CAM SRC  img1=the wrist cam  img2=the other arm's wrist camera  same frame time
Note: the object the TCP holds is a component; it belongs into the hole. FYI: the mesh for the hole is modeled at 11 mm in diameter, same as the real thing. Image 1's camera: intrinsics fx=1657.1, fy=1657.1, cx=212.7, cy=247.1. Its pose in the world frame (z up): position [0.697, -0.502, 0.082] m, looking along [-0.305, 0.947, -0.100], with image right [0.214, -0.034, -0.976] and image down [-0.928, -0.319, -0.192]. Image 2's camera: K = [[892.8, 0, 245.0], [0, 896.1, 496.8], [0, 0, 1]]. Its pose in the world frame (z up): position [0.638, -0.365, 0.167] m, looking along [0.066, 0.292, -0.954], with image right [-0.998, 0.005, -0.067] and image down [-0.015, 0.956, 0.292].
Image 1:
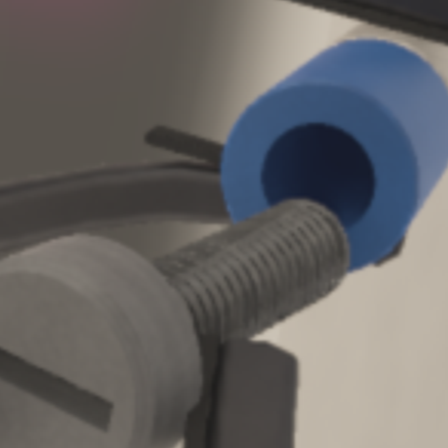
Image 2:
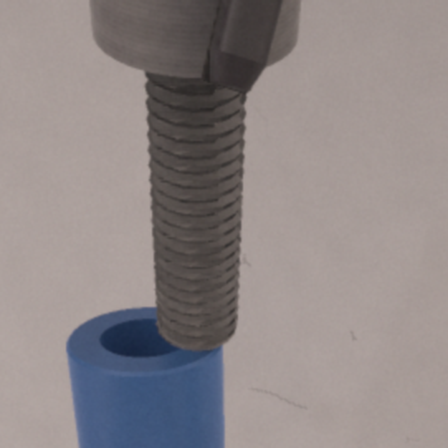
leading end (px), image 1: [306, 248]
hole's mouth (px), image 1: [317, 180]
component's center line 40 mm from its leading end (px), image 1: [55, 375]
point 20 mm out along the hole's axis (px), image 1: [265, 235]
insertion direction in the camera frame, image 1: [0.28, -0.27, 0.92]
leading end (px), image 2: [197, 326]
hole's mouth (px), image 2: [144, 337]
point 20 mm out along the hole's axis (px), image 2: [132, 168]
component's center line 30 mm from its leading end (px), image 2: [196, 79]
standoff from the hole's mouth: 0.13 cm
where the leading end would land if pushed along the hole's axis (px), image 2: [197, 336]
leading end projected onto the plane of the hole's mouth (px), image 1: [309, 245]
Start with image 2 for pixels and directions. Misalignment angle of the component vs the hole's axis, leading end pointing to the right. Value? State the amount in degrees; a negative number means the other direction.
-0.8
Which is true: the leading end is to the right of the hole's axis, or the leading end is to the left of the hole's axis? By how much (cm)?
right, 0.65 cm
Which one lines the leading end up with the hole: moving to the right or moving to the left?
left
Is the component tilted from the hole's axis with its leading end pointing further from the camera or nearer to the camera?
further
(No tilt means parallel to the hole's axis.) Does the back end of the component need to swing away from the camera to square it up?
Yes
